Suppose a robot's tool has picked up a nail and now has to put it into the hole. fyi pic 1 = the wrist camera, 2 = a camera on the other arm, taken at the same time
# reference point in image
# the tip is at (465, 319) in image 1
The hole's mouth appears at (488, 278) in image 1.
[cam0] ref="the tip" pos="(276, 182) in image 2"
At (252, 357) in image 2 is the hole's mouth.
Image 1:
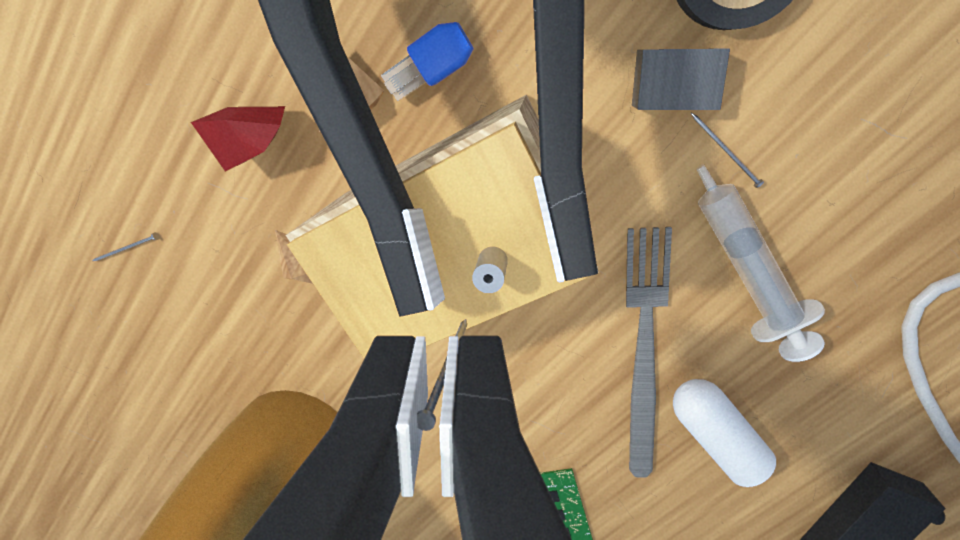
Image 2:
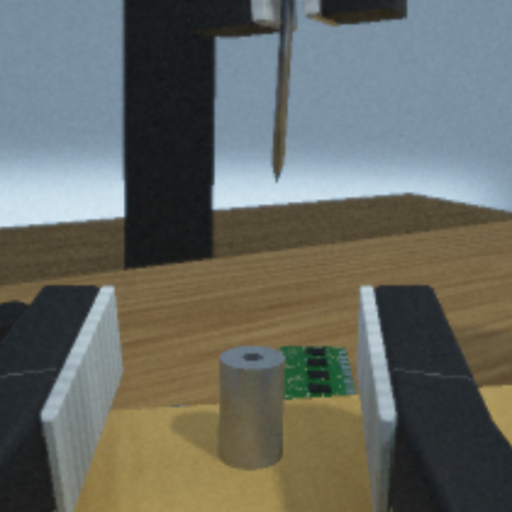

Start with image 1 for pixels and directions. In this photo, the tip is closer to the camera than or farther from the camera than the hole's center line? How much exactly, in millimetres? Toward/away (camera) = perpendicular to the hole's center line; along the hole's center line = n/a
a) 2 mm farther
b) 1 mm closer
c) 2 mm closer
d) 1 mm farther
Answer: d

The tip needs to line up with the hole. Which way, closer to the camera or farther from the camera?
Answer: closer

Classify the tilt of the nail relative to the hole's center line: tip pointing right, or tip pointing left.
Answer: right

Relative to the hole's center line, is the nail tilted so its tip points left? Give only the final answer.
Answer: no
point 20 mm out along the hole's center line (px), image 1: (480, 308)
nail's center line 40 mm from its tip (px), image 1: (427, 414)
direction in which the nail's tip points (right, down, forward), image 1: [0.16, -0.37, 0.92]
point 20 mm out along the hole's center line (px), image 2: (255, 225)
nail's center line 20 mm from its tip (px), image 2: (285, 40)
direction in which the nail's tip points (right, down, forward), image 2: [-0.07, 0.98, 0.17]
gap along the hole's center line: 27 mm
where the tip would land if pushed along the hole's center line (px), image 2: (272, 359)
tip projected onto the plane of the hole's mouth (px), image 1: (478, 278)
